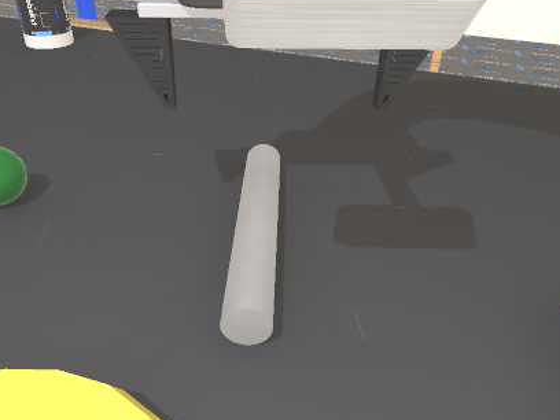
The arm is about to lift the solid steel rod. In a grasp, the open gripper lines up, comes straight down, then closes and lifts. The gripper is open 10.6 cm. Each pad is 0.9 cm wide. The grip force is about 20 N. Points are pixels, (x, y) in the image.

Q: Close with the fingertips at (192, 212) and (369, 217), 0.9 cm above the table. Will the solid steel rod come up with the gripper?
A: Yes.
